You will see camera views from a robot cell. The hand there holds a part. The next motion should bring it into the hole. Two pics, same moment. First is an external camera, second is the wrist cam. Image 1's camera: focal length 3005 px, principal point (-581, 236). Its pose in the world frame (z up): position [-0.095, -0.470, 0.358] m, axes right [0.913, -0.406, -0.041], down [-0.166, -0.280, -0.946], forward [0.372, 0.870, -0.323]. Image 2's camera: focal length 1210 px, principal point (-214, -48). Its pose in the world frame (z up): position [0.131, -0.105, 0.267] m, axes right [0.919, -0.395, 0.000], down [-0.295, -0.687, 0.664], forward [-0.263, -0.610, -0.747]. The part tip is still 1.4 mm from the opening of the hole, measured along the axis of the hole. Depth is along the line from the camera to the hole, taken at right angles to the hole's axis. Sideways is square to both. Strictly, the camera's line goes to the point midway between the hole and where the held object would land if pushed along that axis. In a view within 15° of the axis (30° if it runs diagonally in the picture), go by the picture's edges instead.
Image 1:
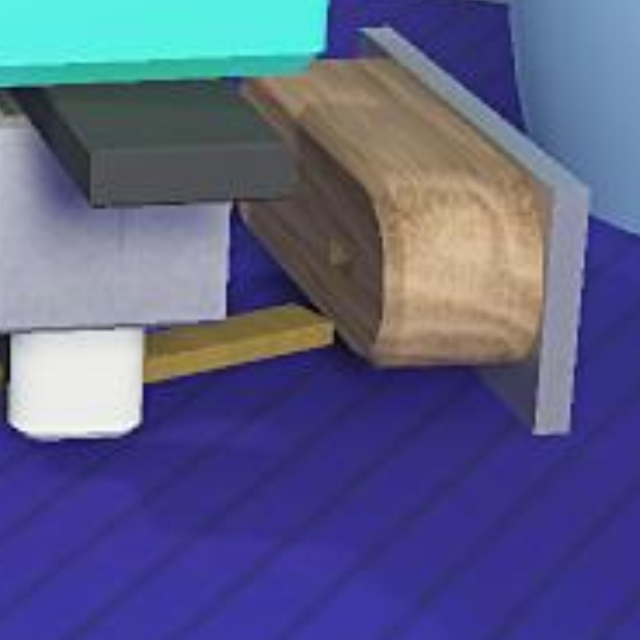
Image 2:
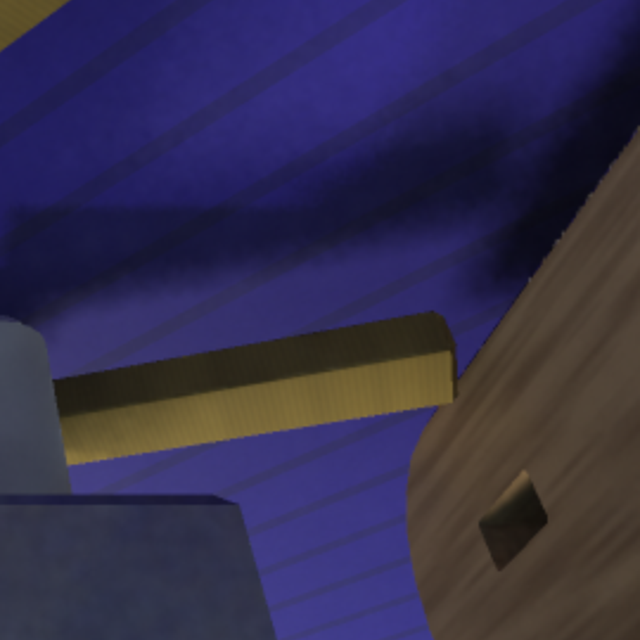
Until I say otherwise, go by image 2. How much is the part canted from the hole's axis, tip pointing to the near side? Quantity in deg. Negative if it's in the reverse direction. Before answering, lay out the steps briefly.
If it were straight, the part would be seen about 62° from end-on
It's seen about 81° from end-on
Its rear end leans 81 - 62 = 19° to the far side, so its tip points to the near side
Answer: 19

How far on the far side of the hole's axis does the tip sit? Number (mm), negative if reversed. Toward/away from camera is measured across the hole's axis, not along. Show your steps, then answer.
Image 2: tip at (451, 355), hole at (511, 522)
Image 1: tip at (316, 323), hole at (342, 260)
Let g be the gap along the axis, d the offset away from image 2's camera, and s the offset downward in image 2
s ≈ -10.4 mm
In image 2 it looks 1.3 mm out along the axis: 0.88 g + 0.48 d + 0.03 s = 1.3
In image 1 it looks 7.7 mm across the axis (down is positive): 0.73 d - 0.69 s = 7.7
Solving: g = 1.4 mm, d = 0.7 mm
Answer: 0.7

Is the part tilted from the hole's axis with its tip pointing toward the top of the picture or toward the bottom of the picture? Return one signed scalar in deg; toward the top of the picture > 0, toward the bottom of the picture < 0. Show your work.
Tip at (451, 355)
20 mm back along its center line: (160, 406)
If it were straight, that would be at (162, 355)
The difference has a component of 46.7 px toward the bottom of the picture
At about 14.98 px/mm, that's 46.7 / 14.98 = 3.1 mm
Its rear end leans asin(3.1 / 20) = 9° that way, so its tip points toward the top of the picture
Answer: 9
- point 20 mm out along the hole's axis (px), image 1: (177, 266)
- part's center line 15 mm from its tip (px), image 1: (214, 344)
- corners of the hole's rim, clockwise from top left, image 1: (332, 236), (353, 258), (351, 284), (331, 261)
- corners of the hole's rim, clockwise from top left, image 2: (525, 468), (549, 520), (498, 573), (477, 523)
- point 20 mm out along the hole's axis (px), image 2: (205, 522)
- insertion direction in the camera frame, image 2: [1.00, 0.00, 0.00]
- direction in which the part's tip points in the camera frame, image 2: [0.93, -0.27, -0.24]
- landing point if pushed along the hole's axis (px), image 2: (472, 355)
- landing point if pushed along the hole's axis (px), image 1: (327, 322)

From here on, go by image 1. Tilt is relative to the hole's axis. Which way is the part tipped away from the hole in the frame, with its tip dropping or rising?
rising

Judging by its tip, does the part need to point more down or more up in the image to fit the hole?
down

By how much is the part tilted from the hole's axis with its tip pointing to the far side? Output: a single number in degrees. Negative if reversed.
20

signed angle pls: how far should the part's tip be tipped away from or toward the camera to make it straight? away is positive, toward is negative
-20°
